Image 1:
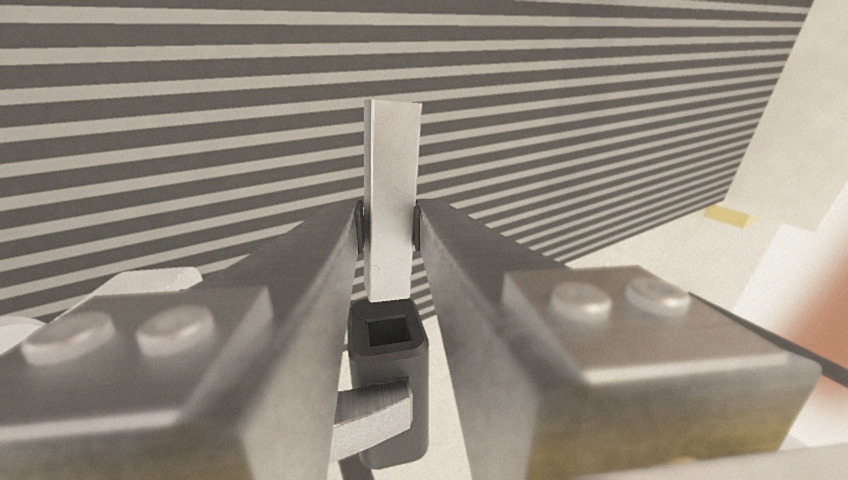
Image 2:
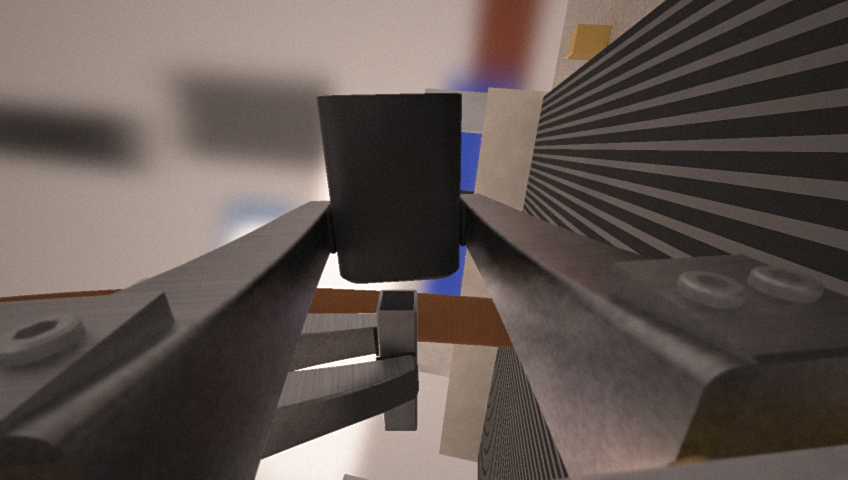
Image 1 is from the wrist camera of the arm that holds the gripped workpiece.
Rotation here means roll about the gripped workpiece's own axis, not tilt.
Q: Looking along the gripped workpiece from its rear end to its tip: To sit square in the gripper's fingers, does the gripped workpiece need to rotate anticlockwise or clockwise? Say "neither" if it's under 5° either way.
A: Clockwise
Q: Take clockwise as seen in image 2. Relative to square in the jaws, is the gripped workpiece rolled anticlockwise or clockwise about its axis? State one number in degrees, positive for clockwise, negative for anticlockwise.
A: 11
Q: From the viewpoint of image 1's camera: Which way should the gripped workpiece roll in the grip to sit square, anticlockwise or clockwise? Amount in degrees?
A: Clockwise, 11°
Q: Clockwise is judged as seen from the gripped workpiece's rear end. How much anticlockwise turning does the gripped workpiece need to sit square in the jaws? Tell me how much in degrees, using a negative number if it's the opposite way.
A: -11
